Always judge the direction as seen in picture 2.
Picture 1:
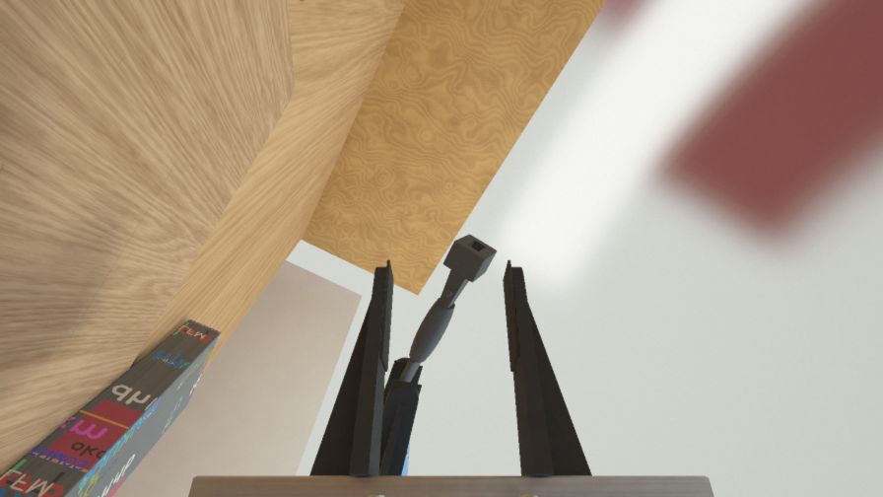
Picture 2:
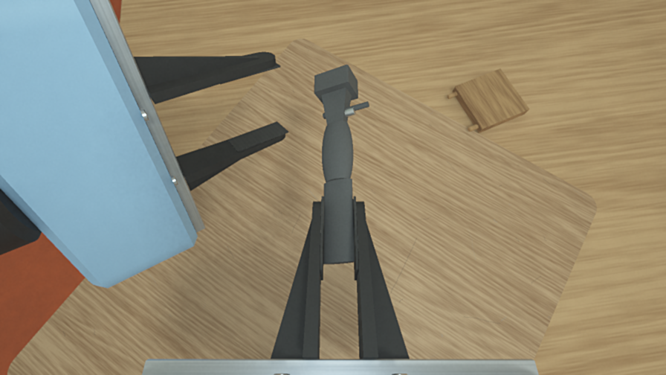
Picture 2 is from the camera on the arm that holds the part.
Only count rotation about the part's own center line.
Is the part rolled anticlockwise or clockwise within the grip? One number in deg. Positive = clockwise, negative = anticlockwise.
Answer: -25
